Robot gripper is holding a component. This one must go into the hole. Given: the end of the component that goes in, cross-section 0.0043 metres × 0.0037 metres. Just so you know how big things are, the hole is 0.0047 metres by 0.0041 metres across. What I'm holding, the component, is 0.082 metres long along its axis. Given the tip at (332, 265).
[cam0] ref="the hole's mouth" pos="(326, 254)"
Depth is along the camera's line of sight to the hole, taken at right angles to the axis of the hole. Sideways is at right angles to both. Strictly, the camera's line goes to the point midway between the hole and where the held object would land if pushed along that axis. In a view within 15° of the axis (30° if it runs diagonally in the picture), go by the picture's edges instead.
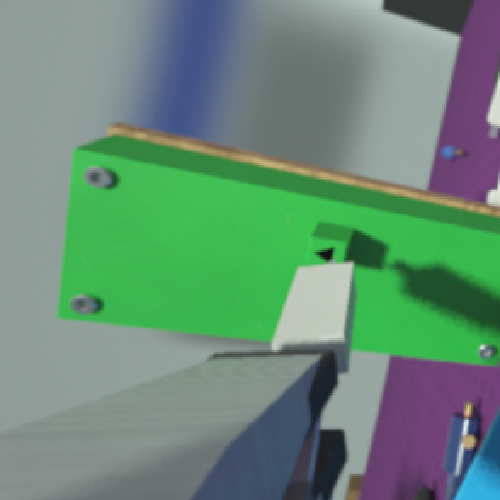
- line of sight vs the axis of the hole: 24 deg
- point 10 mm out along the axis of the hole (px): (319, 271)
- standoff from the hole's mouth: 5.3 mm
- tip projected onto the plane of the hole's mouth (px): (335, 257)
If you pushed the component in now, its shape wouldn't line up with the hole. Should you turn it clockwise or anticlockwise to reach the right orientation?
Turn it clockwise.
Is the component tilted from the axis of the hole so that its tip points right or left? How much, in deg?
4 deg left
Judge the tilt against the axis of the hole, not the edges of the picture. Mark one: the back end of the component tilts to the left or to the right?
right
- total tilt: 4 deg
